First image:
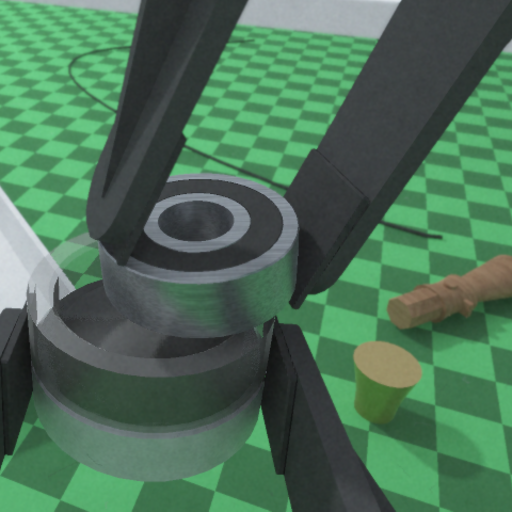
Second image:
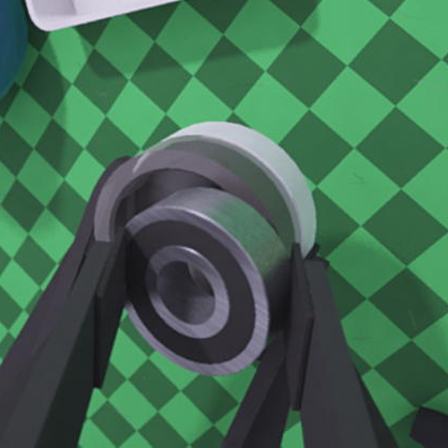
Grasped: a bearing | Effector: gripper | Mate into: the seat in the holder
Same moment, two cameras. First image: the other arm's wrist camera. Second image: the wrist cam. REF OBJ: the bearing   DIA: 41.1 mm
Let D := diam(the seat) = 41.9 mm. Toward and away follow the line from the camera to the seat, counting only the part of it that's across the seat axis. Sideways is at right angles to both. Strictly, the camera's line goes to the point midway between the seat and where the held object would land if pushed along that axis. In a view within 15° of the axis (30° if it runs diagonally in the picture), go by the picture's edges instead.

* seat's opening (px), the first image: [150, 287]
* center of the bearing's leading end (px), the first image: [197, 271]
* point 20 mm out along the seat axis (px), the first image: [154, 206]
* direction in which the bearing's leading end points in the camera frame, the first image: [0.09, 0.86, 0.49]
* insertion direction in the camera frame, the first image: [-0.01, 0.88, 0.47]
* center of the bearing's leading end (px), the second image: [214, 268]
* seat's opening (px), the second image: [182, 250]
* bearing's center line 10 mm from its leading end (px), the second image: [192, 286]
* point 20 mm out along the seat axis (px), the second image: [142, 288]
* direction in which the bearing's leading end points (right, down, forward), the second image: [0.56, -0.24, 0.79]
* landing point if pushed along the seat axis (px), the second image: [219, 262]
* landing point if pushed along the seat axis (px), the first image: [196, 283]
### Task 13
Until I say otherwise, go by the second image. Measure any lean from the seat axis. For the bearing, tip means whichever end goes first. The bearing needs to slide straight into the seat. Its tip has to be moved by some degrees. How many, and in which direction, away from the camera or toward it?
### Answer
4.2 degrees, away from the camera.
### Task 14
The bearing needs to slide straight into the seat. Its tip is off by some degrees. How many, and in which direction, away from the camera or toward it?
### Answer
4.2 degrees, toward the camera.
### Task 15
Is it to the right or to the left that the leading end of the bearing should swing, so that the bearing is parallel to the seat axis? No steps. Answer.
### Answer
left
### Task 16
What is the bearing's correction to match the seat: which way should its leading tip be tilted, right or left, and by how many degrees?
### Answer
Left, 4.8 degrees
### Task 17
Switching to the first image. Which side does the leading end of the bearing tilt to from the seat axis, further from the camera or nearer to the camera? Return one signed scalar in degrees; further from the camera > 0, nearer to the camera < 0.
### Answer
2.6
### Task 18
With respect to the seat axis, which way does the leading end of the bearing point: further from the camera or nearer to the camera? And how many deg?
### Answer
further, 2.6 degrees
